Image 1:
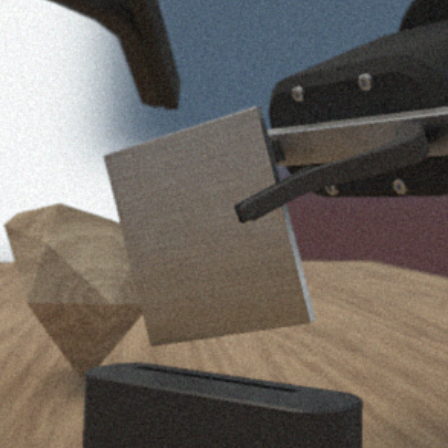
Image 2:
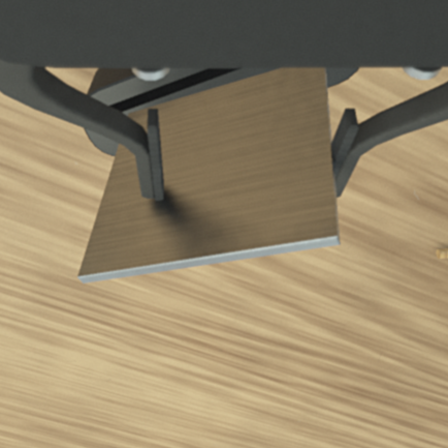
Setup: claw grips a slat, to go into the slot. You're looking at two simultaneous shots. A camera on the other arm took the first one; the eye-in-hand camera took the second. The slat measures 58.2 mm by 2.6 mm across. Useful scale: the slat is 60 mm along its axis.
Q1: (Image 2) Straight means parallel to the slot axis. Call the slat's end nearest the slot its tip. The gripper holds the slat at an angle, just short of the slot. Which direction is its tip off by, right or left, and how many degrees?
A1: Right, 8.1 degrees
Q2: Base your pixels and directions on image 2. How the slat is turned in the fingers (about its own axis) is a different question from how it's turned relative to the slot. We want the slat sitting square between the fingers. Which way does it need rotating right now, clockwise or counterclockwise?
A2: It needs rotating clockwise, by 23.5°.
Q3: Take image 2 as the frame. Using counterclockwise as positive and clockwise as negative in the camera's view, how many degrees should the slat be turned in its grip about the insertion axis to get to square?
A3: -23.5°
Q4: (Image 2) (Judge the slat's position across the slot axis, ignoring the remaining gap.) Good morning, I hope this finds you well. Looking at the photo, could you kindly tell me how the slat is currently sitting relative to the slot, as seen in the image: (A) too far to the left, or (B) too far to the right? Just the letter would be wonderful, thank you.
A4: B
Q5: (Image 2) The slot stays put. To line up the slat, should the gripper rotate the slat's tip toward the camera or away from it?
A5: Rotate the tip 13.0° away from the camera.
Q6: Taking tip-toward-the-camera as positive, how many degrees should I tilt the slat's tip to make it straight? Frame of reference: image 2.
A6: -13.0 degrees
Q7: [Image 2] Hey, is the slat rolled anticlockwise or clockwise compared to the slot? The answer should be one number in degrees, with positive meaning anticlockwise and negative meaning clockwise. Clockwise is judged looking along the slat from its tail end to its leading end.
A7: 2.0
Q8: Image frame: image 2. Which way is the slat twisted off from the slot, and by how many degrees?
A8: Counterclockwise, 2.0°
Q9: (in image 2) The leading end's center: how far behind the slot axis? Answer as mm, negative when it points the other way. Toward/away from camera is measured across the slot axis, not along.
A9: -1
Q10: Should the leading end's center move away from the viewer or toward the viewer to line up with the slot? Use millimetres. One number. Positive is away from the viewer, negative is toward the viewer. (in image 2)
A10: 1
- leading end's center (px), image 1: (228, 334)
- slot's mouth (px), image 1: (211, 378)
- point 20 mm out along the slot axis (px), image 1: (213, 309)
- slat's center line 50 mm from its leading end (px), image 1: (186, 165)
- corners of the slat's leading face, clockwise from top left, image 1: (150, 346), (156, 344), (315, 320), (311, 323)
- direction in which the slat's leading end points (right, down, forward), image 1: [0.25, 0.97, -0.02]
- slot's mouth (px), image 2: (197, 78)
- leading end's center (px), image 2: (219, 90)
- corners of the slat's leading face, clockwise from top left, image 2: (128, 112), (323, 55), (325, 63), (132, 119)
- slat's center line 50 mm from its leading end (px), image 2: (200, 226)
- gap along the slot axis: 13 mm
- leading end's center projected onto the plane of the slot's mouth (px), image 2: (217, 73)
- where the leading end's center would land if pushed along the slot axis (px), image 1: (227, 381)
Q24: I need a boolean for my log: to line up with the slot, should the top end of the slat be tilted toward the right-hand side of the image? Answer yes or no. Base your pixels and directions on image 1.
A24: yes
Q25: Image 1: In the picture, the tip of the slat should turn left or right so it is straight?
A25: left
